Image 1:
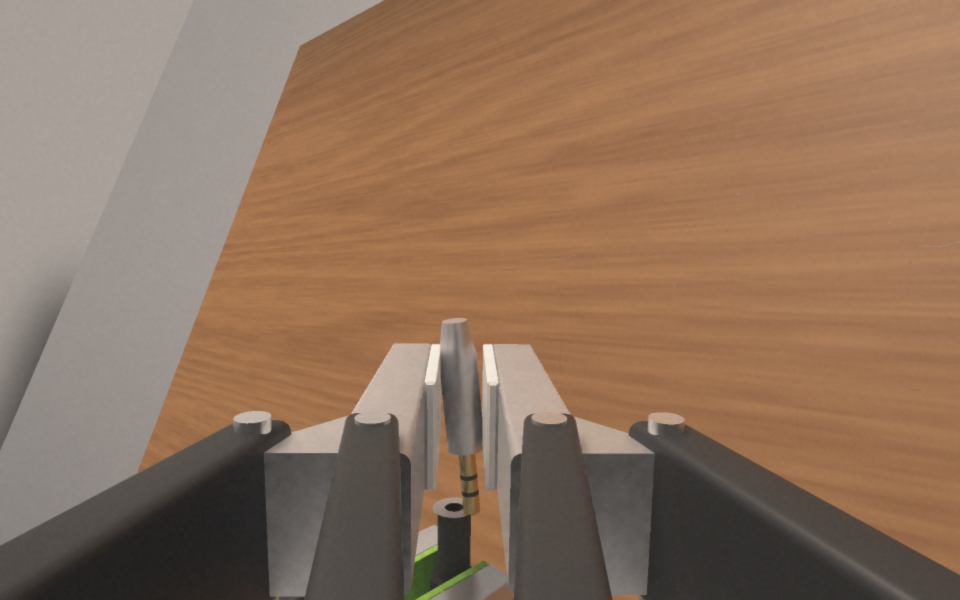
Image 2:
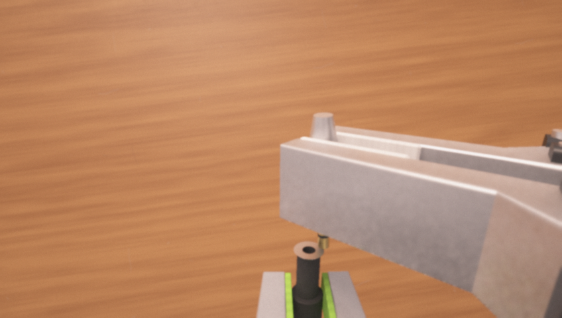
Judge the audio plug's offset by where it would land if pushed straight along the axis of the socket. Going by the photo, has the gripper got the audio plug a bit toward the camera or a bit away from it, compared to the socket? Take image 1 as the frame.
A bit toward the camera, 2.9 mm.
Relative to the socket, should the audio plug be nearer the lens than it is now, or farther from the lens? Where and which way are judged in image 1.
Farther
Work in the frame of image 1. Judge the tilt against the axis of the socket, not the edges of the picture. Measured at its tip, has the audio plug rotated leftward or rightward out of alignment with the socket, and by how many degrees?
Rightward, 5°
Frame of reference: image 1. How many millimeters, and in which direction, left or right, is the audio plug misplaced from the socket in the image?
3.7 mm, right
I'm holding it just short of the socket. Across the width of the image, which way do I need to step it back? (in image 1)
To the left.
